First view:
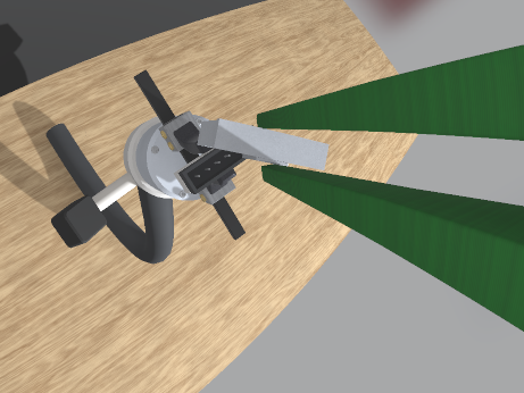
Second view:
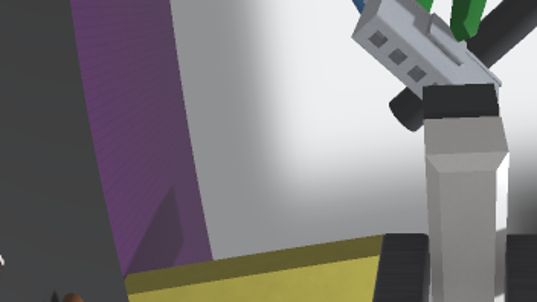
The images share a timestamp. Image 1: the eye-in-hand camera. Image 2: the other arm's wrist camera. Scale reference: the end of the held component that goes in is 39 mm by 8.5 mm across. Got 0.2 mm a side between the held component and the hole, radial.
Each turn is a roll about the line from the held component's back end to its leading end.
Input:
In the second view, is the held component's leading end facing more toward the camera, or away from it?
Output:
Toward

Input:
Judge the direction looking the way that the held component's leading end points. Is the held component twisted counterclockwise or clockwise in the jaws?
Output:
Clockwise
